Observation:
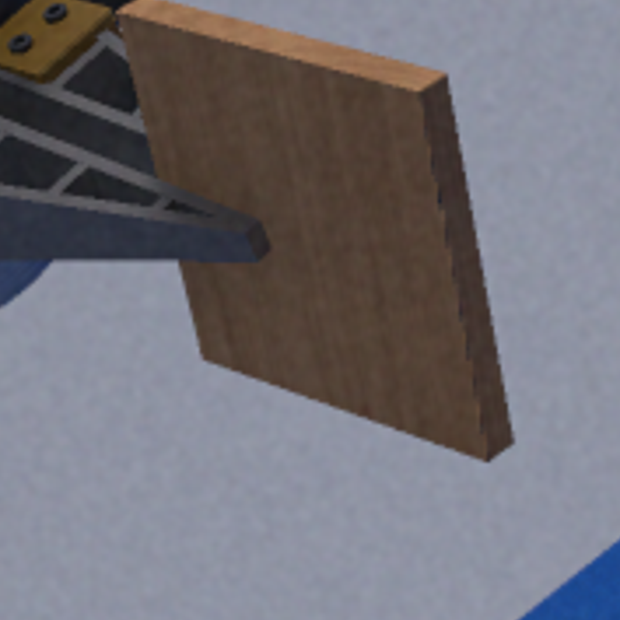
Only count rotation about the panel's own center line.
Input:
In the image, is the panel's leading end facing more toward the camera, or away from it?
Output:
toward

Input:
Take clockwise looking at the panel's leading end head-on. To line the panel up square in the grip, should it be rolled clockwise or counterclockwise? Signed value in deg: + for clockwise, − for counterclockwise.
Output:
-12
